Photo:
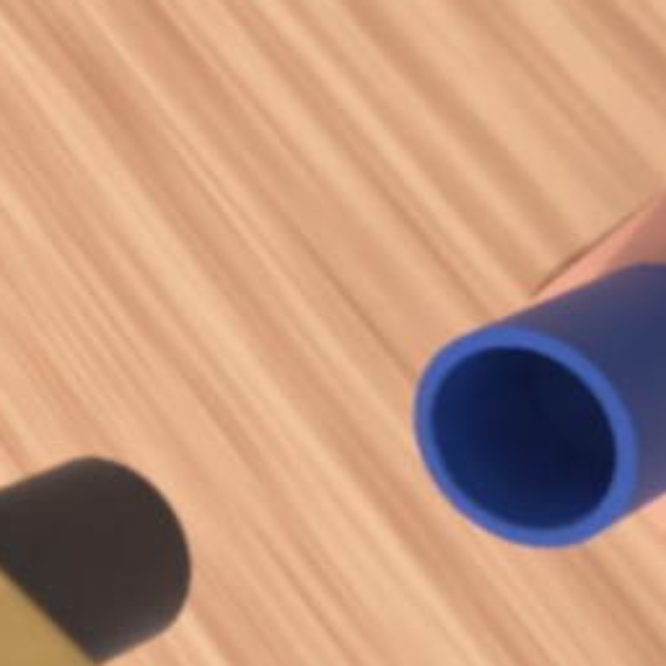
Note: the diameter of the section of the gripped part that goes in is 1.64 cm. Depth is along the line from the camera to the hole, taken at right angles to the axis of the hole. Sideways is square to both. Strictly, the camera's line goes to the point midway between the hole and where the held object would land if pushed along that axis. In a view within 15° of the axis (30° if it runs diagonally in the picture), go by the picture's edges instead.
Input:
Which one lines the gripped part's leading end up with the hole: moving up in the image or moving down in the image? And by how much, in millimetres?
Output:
7 mm down
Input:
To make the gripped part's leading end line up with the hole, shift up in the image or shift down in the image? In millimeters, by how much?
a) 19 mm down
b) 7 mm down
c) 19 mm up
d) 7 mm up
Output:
b
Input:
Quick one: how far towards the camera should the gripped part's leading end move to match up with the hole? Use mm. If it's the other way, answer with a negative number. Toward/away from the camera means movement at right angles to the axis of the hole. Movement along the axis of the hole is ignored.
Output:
7
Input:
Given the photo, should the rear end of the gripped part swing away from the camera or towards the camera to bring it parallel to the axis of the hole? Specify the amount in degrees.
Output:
2° away
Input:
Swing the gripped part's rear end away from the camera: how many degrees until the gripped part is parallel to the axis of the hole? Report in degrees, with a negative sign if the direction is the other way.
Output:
2
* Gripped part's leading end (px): (113, 546)
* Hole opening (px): (519, 437)
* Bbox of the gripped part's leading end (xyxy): [41, 458, 191, 634]
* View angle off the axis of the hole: 32°
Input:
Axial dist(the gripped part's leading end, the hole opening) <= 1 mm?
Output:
No
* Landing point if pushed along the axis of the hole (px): (430, 401)
